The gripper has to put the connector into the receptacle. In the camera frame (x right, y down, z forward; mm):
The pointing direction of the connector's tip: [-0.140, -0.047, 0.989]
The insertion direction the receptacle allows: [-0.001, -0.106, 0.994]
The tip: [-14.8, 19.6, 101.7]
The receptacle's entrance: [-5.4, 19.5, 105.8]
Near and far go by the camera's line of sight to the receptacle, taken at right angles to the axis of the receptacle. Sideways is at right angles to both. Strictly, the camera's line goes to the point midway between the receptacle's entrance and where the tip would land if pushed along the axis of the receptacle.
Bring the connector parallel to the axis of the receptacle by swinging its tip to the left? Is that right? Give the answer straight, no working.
No
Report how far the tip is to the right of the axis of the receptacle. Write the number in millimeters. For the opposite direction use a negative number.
-9
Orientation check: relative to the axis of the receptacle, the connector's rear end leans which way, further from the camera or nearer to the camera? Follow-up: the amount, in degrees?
Nearer, 5.7 degrees
